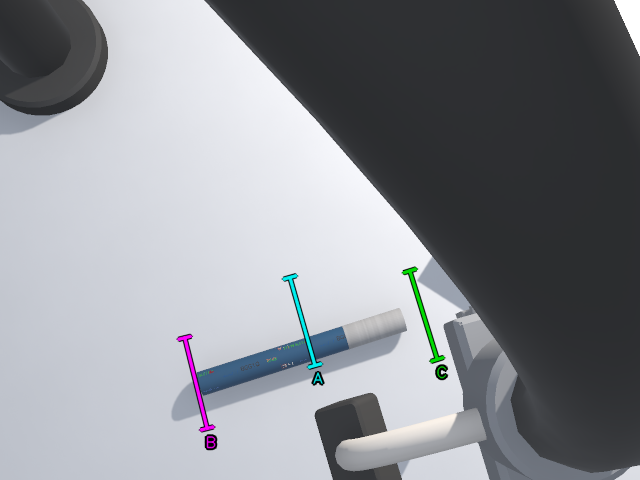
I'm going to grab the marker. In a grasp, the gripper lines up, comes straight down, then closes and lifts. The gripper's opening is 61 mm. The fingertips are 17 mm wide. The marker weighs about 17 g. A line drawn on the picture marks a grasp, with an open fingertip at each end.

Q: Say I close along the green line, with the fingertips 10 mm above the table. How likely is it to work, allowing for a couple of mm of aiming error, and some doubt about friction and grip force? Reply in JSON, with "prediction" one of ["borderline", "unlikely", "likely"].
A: {"prediction": "unlikely"}
